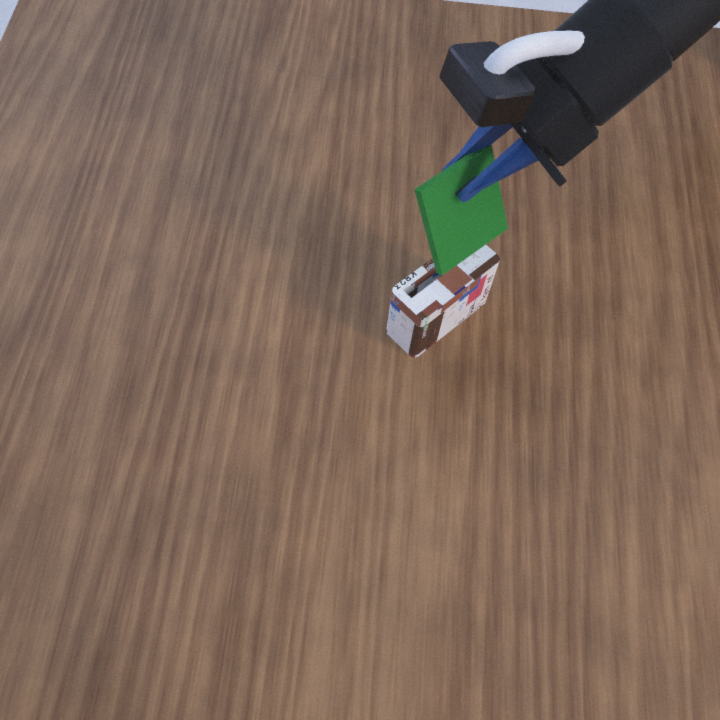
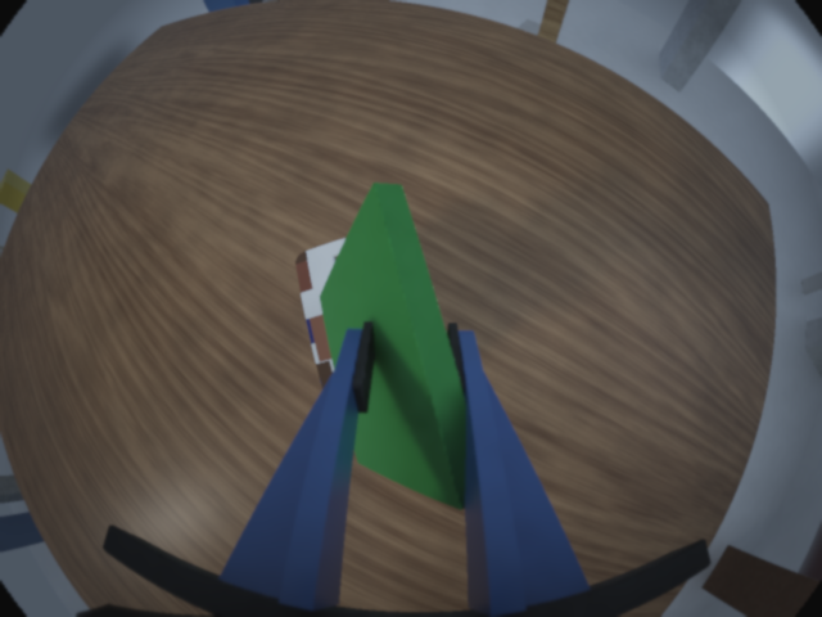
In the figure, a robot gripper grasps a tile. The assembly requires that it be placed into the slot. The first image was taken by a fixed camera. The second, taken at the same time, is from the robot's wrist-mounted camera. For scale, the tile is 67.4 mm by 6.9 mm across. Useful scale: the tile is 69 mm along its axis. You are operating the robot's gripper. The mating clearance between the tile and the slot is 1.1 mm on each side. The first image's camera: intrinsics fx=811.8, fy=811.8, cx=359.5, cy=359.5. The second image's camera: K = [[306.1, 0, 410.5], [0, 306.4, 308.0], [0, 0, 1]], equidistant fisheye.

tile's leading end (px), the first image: (472,250)
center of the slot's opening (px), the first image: (440,268)
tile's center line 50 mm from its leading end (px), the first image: (459,191)
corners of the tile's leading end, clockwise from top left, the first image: (436,272), (501,226), (508,229), (442,275)
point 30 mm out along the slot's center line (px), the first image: (446,244)
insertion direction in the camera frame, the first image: [-0.05, 0.49, 0.87]
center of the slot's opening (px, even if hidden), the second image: (359,323)
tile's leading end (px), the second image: (344,377)
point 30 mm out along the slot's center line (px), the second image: (341,308)
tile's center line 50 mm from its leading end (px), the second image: (391,352)
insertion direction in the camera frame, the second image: [0.04, 0.22, 0.98]
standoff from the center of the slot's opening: 13 mm
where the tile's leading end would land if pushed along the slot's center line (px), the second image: (352,377)
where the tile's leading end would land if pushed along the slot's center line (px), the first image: (469,261)
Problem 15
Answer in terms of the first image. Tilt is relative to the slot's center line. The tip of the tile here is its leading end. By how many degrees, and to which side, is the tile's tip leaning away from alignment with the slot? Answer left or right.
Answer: 23 degrees, right
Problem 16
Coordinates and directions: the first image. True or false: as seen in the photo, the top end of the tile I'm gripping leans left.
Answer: True
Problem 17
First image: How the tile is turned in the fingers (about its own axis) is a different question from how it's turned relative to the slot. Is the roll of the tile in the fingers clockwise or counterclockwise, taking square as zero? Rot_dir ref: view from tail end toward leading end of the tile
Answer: counterclockwise
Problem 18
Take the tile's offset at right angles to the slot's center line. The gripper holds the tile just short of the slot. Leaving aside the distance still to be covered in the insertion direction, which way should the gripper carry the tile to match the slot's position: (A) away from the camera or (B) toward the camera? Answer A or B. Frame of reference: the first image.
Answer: B
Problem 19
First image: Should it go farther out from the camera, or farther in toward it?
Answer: Farther in toward the camera, 13 mm.
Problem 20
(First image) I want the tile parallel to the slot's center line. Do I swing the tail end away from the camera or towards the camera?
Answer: towards
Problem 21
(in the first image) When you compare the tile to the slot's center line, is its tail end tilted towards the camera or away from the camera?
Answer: away
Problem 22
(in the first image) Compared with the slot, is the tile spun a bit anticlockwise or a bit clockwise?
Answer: clockwise
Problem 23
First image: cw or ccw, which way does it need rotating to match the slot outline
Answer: ccw
